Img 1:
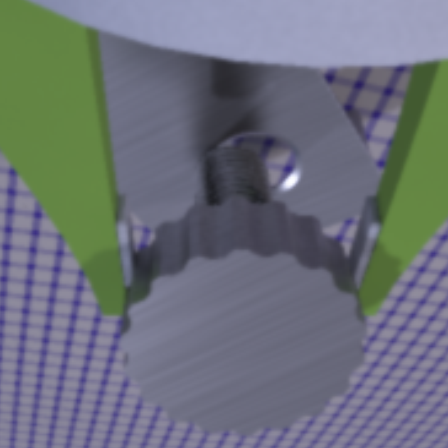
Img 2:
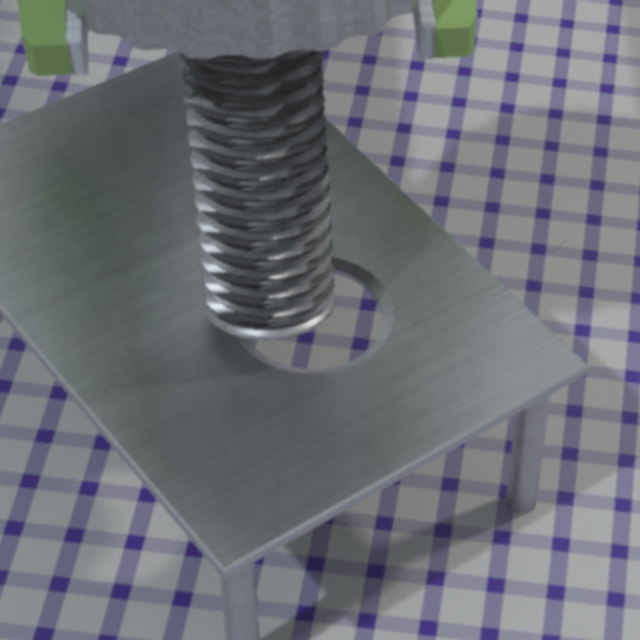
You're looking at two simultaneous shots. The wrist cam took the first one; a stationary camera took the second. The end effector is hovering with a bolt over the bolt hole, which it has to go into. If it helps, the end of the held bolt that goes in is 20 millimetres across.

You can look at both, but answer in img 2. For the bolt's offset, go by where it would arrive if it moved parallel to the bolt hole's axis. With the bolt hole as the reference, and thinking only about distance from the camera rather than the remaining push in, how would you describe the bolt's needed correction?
Further from the camera

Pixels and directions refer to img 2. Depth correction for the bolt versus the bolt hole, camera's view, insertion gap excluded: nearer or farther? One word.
farther

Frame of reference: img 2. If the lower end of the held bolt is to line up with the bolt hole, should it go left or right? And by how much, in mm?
right, 6.3 mm

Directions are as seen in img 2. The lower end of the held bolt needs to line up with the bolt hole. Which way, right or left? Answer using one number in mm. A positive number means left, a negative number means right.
-6.3

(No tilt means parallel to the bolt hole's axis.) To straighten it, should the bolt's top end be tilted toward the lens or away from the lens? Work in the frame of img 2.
Toward the lens, 15 degrees.

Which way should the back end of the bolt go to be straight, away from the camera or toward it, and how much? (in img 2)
Toward the camera, 15 degrees.

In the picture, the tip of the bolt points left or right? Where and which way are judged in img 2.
right
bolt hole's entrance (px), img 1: (255, 167)
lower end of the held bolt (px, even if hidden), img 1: (231, 176)
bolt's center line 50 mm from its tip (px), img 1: (240, 293)
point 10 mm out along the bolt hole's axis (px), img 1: (258, 194)
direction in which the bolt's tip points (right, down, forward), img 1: [0.00, -0.64, 0.77]
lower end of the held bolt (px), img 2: (270, 307)
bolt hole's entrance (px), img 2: (312, 312)
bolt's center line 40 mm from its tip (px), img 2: (252, 59)
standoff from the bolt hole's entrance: 2.5 mm
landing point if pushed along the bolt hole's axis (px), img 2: (270, 319)
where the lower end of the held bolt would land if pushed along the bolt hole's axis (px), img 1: (231, 169)
